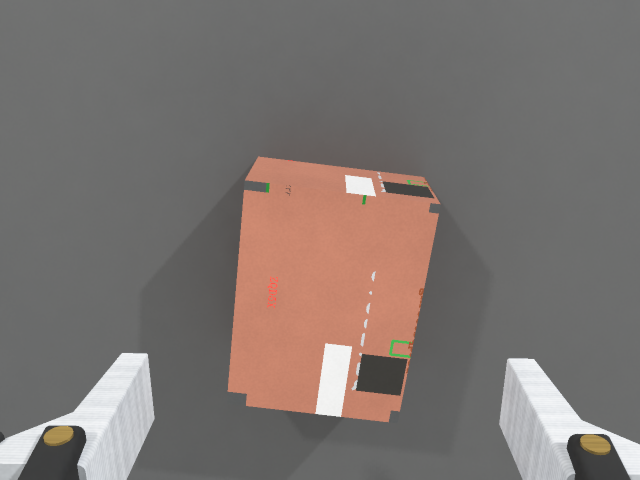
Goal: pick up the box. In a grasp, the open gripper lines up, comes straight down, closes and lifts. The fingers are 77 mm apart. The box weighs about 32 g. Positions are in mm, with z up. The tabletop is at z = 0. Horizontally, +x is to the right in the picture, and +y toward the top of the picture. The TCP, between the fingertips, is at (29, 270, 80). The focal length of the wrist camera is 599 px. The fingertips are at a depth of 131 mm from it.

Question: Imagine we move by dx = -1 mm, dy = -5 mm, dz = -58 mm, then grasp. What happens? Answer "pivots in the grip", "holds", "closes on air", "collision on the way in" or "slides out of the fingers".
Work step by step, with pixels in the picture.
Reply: Open fingertips: (203, 294) and (449, 297)
Their height above the table: 22 mm
Way in: clear.
The fingers overlap it by 10 mm from their tips.
Width at the pads: 56 mm
Once gripped, the pads press on it about 5° from head-on.
Weight: about 32 g
Center of mass: (327, 288), 0 mm horizontally from the middle of where it's gripped
The pads can hold that.
Answer: holds
